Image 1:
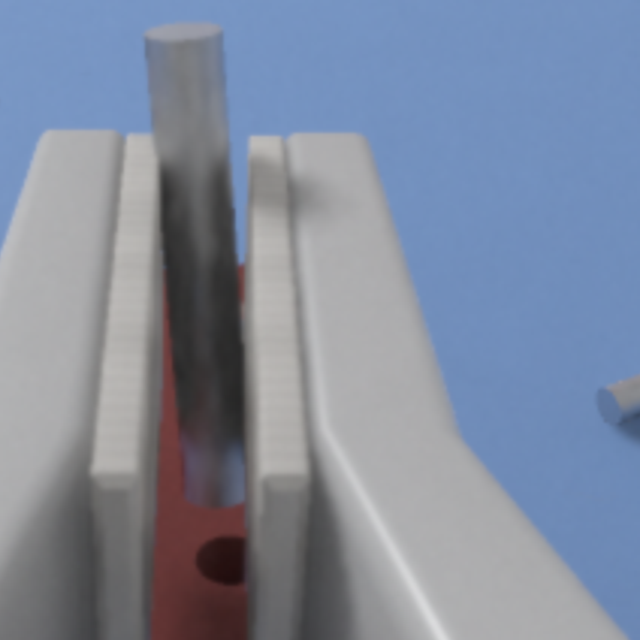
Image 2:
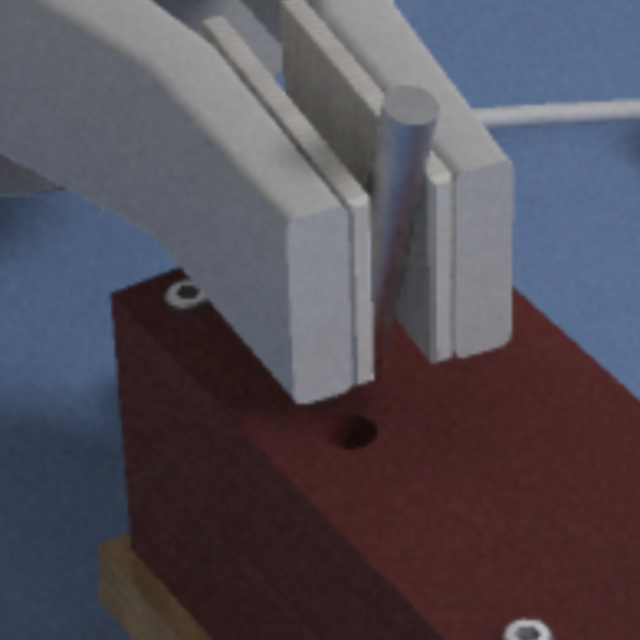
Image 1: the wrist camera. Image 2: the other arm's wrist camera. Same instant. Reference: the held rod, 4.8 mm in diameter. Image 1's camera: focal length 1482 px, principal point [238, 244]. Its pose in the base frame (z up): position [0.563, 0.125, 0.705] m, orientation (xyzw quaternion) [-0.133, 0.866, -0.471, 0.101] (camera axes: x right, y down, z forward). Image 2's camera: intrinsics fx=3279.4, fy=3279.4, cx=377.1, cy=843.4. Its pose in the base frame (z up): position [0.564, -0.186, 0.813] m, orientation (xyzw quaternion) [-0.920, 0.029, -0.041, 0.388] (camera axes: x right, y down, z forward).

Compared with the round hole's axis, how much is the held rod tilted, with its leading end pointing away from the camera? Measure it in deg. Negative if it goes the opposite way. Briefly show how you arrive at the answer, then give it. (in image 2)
If it were straight, the held rod would be seen about 52° from end-on
It's seen about 44° from end-on
Its rear end leans 52 - 44 = 8° towards the camera, so its leading end points away from the camera
Final answer: 8
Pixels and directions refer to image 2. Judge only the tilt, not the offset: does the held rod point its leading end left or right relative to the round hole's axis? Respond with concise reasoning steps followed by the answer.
Leading end at [357, 368]
30 mm back along its center line: [408, 118]
If it were straight, that would be at [352, 83]
The difference has a component of 54.7 px right
At about 12.0 px/mm, that's 54.7 / 12.0 = 4.6 mm
Its rear end leans asin(4.6 / 30) = 9° that way, so its leading end points left
Final answer: left
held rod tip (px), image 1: [218, 489]
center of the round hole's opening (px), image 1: [230, 559]
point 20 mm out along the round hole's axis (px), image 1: [236, 325]
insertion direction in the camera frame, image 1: [-0.02, 0.85, 0.53]
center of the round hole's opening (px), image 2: [350, 431]
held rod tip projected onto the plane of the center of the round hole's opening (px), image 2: [358, 426]
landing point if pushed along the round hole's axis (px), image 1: [216, 563]
